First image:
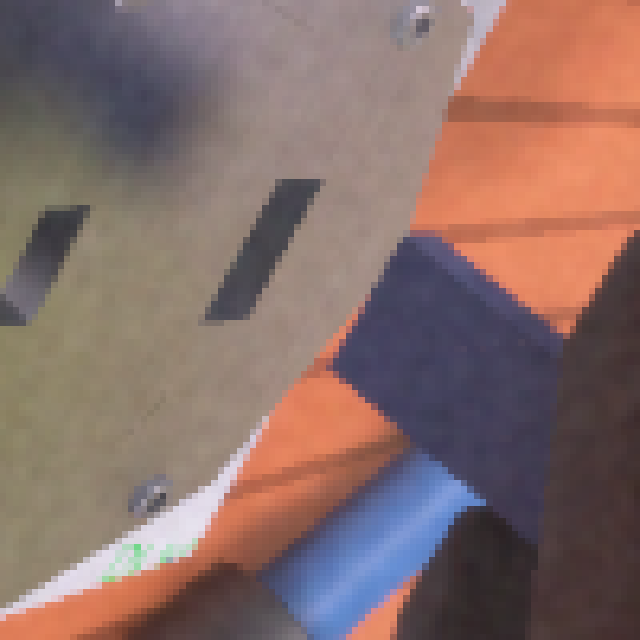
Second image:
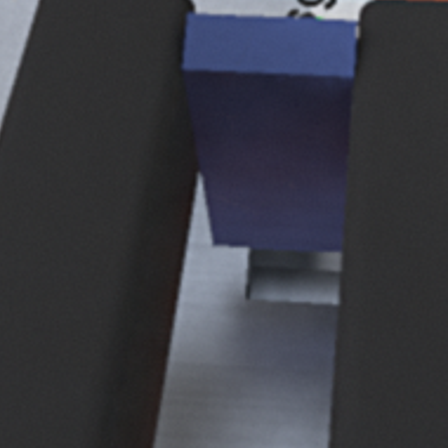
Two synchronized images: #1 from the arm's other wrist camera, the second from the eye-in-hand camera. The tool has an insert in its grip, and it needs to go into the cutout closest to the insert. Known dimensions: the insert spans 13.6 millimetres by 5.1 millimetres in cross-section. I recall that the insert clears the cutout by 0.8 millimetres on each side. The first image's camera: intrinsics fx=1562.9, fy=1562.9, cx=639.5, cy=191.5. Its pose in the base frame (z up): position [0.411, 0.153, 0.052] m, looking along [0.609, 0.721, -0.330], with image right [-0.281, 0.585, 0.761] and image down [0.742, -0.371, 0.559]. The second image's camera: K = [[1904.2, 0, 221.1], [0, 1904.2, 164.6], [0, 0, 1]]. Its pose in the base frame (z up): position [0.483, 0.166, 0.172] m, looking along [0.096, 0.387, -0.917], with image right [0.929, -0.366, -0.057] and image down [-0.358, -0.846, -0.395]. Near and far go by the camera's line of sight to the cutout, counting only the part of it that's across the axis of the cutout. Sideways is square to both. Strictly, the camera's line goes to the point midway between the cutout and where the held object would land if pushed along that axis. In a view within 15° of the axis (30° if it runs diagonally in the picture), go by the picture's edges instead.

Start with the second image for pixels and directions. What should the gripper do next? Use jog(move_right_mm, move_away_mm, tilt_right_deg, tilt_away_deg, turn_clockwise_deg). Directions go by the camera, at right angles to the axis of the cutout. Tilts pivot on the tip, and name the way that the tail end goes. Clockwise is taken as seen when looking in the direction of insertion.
jog(3.5, -0.6, 0, 0, 0)
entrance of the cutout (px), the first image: (262, 251)
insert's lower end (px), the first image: (381, 300)
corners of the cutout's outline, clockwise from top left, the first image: (278, 179), (324, 179), (247, 318), (198, 325)
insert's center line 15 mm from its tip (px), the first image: (510, 406)
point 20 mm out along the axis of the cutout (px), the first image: (425, 387)
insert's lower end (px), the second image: (283, 225)
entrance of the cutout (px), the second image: (319, 272)
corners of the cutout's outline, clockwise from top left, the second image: (249, 239), (393, 246), (390, 306), (244, 298)
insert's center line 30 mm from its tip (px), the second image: (273, 96)
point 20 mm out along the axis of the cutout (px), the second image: (317, 200)
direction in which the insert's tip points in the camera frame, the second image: [0.06, 0.39, 0.92]
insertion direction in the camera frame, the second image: [0.06, 0.39, 0.92]
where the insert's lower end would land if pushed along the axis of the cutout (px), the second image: (286, 268)
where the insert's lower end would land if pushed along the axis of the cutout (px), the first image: (282, 218)
